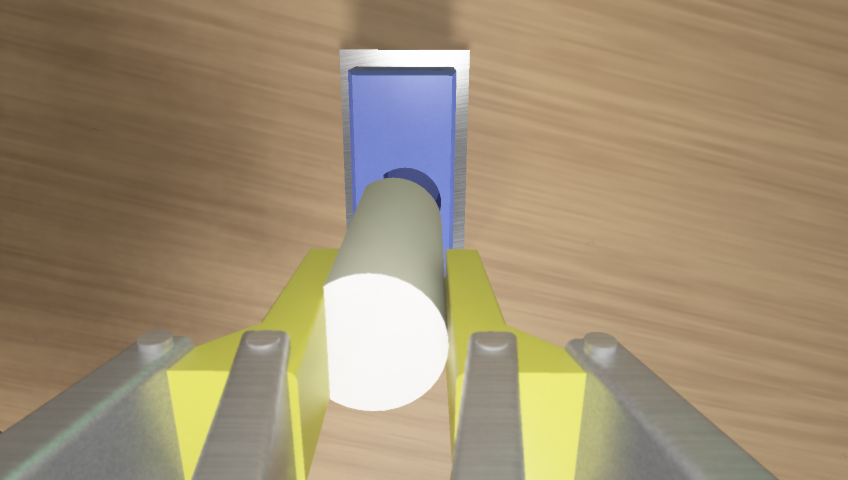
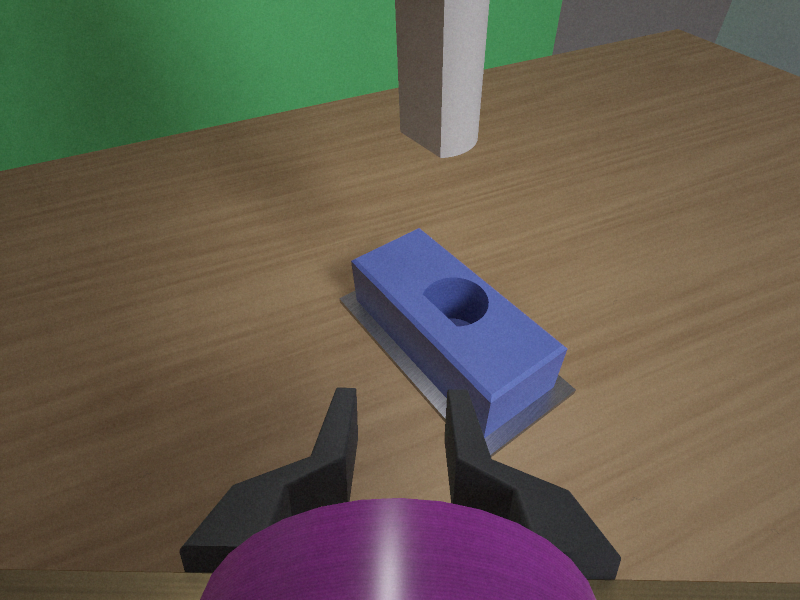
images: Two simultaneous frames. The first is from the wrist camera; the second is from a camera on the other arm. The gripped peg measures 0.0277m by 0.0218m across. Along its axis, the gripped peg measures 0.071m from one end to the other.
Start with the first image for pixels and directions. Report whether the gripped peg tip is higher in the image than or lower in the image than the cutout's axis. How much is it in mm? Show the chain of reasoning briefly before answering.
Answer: Tip at [394, 224], cutout at [405, 203]
Gap along the axis ≈ 72.1 mm
Pushed straight in, it lands at [403, 169]
Its miss has a component of 33.2 px toward the top of the picture
Scale that way ≈ 2.38 px/mm
Offset = 33.2 / 2.38 = 13.9 mm
=> Higher, 13.9 mm
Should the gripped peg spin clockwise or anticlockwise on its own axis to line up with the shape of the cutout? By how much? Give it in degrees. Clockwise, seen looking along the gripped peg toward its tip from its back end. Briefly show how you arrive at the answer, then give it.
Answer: Across its tip, its midline runs from [356, 224] to [431, 224]
Matched to the cutout, that would run from [356, 224] to [431, 224]
So it's rolled about 0°
=> 0°
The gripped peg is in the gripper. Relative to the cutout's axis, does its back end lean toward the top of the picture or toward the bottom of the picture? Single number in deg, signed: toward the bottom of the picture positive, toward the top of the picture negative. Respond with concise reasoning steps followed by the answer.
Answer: Tip at [394, 224]
50 mm back along its center line: [380, 296]
If it were straight, that would be at [382, 296]
The difference has a component of 0.1 px toward the bottom of the picture
At about 4.32 px/mm, that's 0.1 / 4.32 = 0.0 mm
Its back end leans asin(0.0 / 50) = 0° that way
=> 0
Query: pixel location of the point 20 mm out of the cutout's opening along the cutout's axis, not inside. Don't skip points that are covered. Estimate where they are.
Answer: [403, 217]
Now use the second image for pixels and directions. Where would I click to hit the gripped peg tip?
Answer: [437, 137]
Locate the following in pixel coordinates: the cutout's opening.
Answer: [454, 300]
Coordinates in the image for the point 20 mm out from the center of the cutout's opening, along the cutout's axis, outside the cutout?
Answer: [457, 267]
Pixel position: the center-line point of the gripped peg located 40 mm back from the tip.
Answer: [440, 7]
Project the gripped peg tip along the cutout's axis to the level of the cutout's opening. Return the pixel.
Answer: [433, 283]
